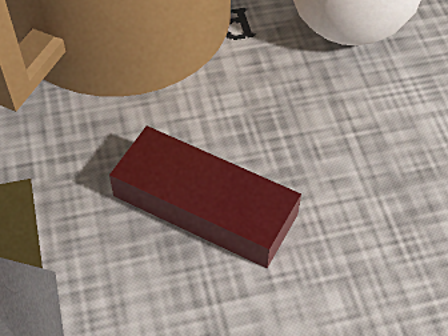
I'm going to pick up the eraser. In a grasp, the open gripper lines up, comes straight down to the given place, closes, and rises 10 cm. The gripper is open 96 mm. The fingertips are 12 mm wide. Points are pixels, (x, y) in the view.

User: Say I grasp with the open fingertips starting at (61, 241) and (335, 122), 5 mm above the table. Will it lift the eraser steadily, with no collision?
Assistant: Yes
